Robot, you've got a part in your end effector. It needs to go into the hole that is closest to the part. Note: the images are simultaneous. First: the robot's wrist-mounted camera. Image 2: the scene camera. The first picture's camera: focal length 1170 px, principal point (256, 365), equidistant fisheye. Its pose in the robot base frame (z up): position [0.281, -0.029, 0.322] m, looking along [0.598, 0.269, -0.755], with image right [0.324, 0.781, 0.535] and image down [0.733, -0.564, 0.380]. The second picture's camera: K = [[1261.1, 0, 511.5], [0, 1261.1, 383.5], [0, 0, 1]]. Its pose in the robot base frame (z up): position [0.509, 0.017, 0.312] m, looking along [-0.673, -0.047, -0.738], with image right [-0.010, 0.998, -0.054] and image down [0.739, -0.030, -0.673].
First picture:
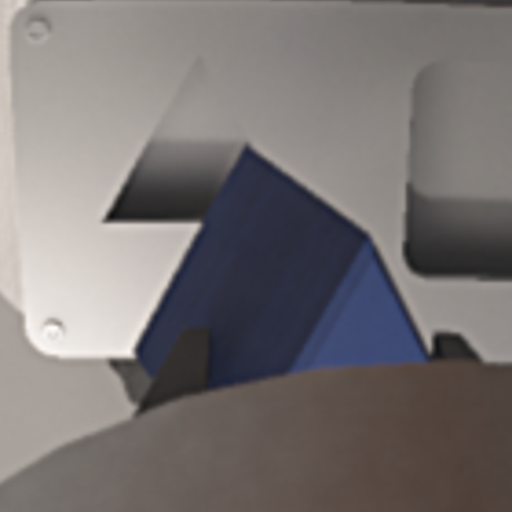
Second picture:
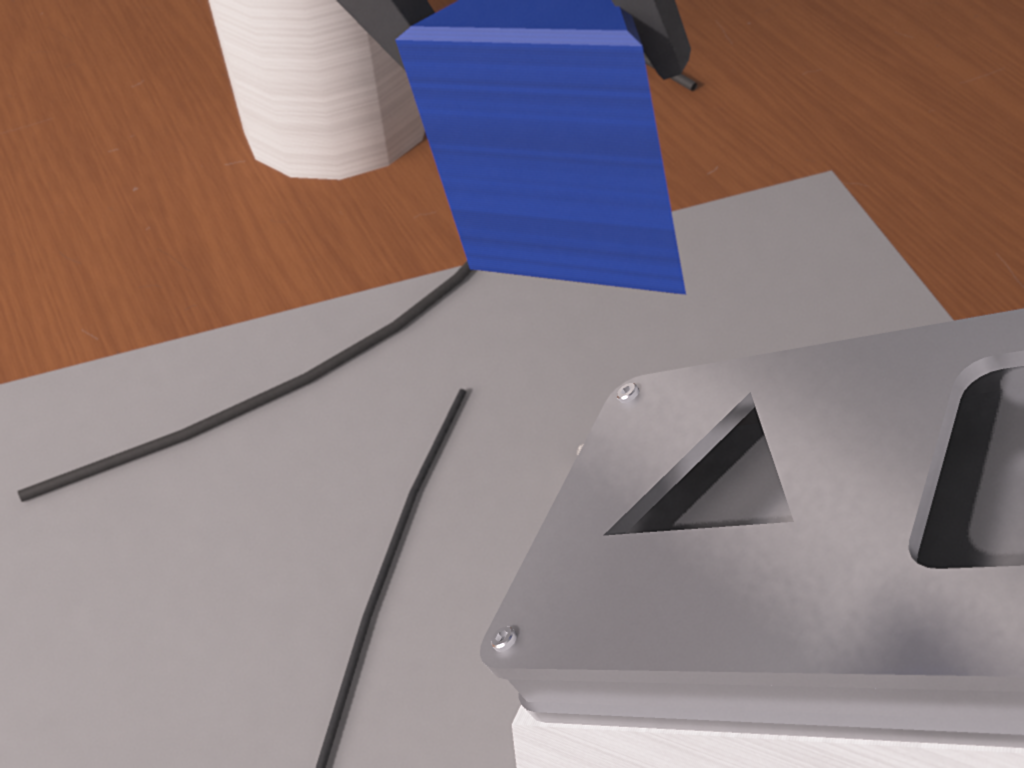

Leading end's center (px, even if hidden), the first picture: (239, 270)
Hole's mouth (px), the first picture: (199, 168)
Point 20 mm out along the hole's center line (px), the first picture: (193, 202)
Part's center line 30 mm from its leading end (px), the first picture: (327, 357)
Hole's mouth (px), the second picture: (713, 480)
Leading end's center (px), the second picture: (600, 244)
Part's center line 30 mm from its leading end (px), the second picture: (558, 64)
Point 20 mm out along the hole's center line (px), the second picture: (655, 396)
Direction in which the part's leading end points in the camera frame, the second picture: [0.23, 0.70, 0.67]
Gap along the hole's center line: 50.0 mm
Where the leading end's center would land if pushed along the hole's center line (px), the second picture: (755, 477)
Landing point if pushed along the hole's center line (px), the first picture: (244, 170)
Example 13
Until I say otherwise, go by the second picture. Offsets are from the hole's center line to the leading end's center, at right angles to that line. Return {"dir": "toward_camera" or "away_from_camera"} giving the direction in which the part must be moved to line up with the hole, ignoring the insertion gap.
{"dir": "away_from_camera"}
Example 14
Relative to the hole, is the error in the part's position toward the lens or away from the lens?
Toward the lens
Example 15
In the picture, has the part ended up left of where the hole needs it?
No
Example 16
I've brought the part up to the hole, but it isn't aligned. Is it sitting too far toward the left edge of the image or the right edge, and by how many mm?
The right edge, 6.0 mm
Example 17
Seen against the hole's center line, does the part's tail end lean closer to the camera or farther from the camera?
Closer
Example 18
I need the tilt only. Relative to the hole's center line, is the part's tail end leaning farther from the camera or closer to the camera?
Closer
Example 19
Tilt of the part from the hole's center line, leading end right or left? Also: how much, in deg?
Left, 16 degrees
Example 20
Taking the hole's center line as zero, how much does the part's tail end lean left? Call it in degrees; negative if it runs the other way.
-16
